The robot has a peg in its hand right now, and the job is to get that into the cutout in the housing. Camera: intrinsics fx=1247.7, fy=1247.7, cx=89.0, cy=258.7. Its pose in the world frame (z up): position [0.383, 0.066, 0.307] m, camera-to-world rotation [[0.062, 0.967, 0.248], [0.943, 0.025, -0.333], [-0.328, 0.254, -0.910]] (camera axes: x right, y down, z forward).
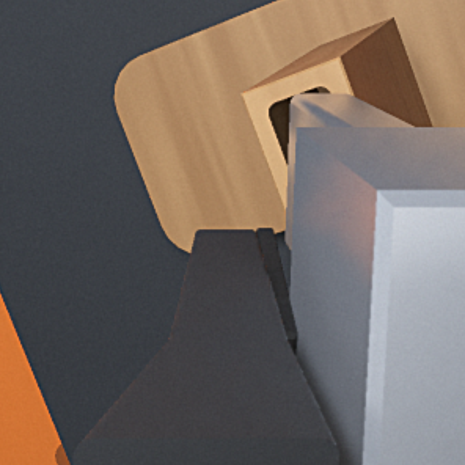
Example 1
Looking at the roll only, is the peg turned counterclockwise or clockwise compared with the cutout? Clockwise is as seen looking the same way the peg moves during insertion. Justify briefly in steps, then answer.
Across its tip, its midline runs from (316, 248) to (323, 93)
Matched to the cutout, that would run from (346, 243) to (292, 99)
So it's rolled about 22° clockwise
Answer: clockwise
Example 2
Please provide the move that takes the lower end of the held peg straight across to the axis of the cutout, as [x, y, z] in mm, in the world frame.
[0.0, 0.0, 0.0]
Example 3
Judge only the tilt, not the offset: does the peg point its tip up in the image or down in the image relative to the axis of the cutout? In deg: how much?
down, 2°
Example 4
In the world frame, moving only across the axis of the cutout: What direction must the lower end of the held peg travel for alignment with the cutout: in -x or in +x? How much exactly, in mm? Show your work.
Move right ≈ 0.0 mm, along [0.07, 1.00, 0.00]
Move down in the image ≈ 0.0 mm, along [1.00, -0.07, 0.00]
x: 0.0 × 0.07 + 0.0 × 1.0 = 0.0 mm
Answer: 0.0 mm
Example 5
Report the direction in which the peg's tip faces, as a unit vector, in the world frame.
[0.02, -0.33, -0.94]
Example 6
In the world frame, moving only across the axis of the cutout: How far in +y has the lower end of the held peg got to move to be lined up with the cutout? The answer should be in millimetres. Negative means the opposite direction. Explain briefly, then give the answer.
Move right ≈ 0.0 mm, along [0.07, 1.00, 0.00]
Move down in the image ≈ 0.0 mm, along [1.00, -0.07, 0.00]
y: 0.0 × 1.0 + 0.0 × -0.07 = 0.0 mm
Answer: 0.0
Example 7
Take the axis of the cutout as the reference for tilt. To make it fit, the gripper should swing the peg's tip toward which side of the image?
Right
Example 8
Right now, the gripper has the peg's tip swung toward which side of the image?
Left
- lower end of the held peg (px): (319, 172)
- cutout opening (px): (322, 168)
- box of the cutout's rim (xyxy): [264, 83, 381, 250]
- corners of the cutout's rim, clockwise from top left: (264, 106), (327, 83), (381, 231), (318, 250)
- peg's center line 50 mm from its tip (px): (389, 234)
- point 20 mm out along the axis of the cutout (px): (302, 192)
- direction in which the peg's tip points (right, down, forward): [0.00, -0.23, 0.97]
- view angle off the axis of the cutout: 14°
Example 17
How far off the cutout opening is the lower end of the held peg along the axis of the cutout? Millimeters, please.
Can't tell exactly when looking along the axis: about 0 to 22 mm. A look from the side would help.
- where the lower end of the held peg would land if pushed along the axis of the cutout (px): (323, 168)
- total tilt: 19°
